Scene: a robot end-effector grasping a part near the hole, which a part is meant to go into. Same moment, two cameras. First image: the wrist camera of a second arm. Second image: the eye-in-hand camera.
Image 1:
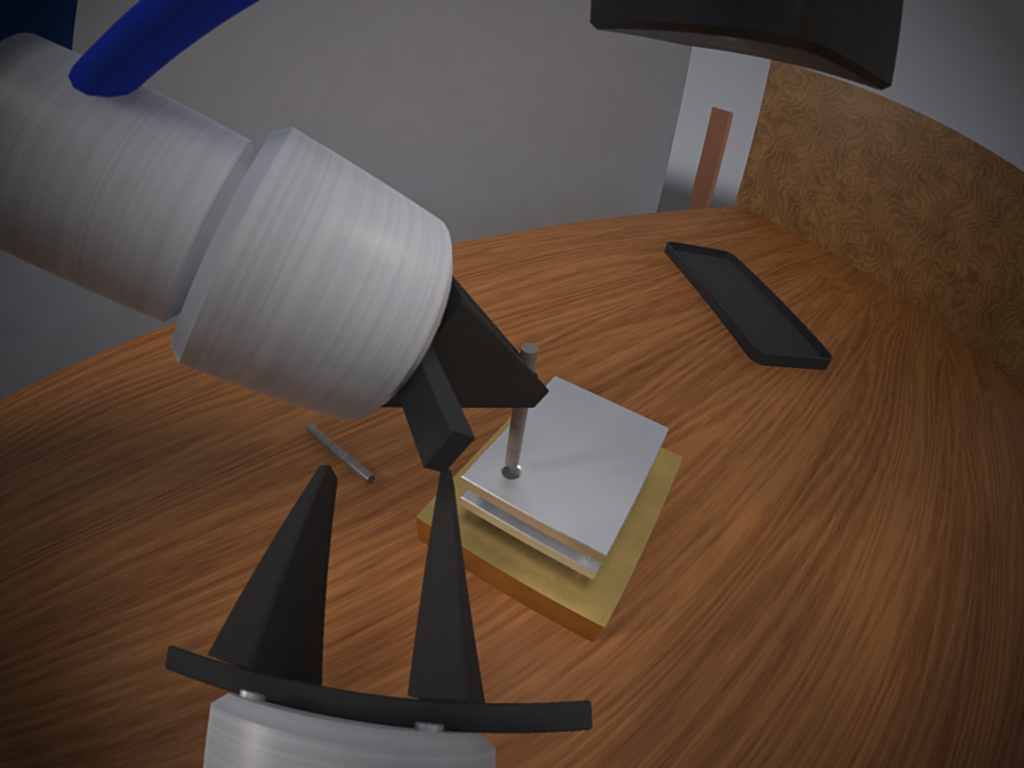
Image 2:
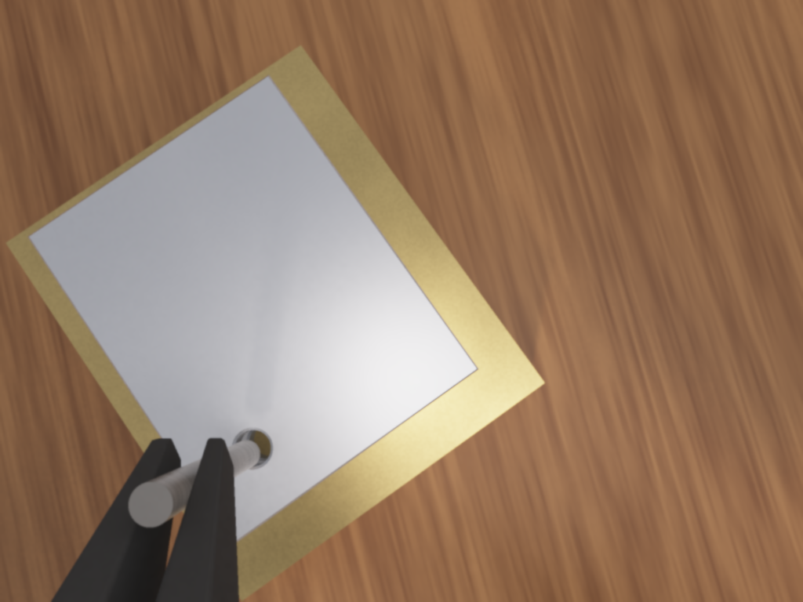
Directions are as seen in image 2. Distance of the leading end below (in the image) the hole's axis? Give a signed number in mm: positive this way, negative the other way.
0.5
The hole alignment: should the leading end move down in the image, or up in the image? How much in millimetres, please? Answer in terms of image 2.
0.5 mm up
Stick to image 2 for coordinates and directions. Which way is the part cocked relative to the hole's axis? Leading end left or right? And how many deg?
0.0°
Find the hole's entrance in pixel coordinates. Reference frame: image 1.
(511, 471)
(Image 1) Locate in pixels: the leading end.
(511, 462)
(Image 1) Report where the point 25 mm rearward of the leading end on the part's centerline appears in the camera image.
(519, 415)
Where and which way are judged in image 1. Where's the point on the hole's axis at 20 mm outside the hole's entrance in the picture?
(517, 436)
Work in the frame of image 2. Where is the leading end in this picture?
(246, 454)
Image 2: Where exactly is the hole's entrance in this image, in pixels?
(252, 448)
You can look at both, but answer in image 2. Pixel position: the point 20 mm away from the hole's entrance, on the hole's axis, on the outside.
(228, 460)
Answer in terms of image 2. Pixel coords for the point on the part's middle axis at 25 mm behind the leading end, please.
(212, 471)
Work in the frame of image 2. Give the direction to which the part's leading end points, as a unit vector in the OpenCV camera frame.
[0.00, 0.10, 0.99]
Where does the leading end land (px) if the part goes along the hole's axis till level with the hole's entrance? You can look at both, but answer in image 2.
(252, 450)
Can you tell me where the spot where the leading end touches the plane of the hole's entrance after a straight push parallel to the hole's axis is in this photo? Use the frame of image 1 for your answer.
(510, 471)
